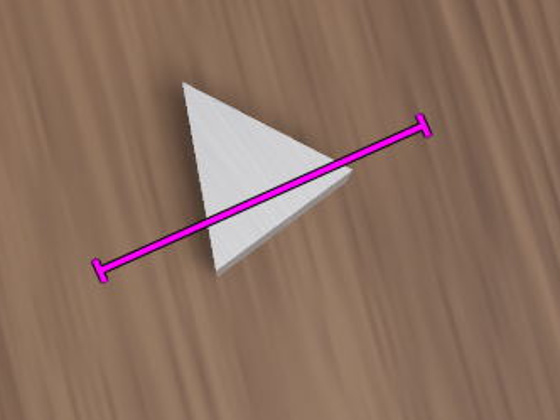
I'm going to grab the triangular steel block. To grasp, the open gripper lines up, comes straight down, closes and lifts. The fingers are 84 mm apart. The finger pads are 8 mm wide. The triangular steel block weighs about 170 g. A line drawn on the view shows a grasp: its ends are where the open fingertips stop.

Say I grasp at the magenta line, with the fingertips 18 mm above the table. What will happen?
It's held firmly, and lifts cleanly.
